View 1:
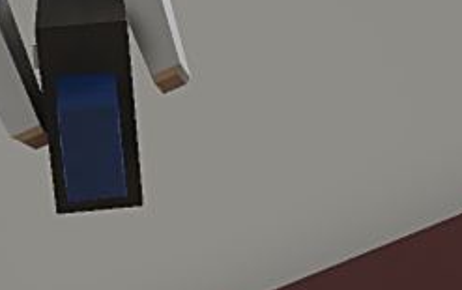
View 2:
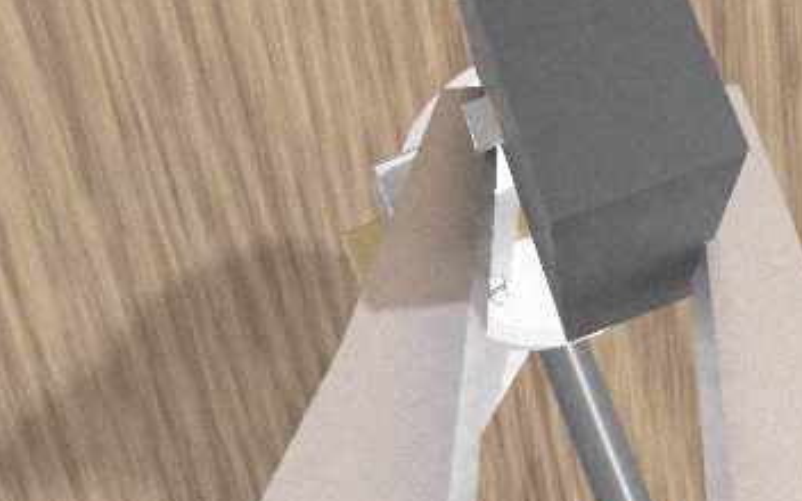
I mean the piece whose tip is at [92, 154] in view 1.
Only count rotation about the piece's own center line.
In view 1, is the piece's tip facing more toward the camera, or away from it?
toward
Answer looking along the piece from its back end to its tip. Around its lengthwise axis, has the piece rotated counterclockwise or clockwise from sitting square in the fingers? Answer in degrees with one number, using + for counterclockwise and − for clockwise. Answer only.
20
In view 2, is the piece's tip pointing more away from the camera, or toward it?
away
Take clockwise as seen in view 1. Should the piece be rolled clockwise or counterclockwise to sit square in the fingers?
counterclockwise
